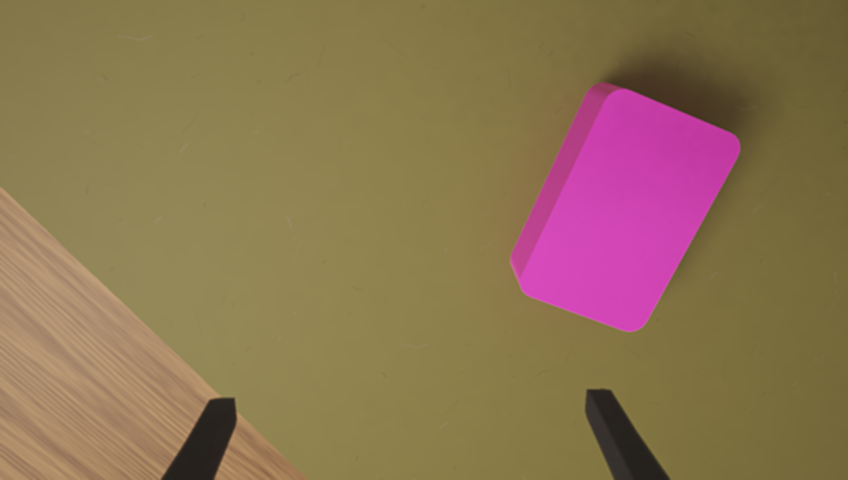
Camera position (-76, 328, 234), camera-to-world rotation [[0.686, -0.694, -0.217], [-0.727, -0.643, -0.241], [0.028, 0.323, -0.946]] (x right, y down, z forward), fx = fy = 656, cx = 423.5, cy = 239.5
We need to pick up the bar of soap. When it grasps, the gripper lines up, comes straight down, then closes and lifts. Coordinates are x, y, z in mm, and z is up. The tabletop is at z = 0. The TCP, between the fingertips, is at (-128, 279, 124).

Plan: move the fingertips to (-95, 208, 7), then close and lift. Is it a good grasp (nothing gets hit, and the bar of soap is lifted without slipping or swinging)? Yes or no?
No

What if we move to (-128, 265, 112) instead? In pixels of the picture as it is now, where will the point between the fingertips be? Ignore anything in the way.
(456, 409)

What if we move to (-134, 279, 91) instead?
(393, 344)

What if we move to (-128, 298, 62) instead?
(359, 238)
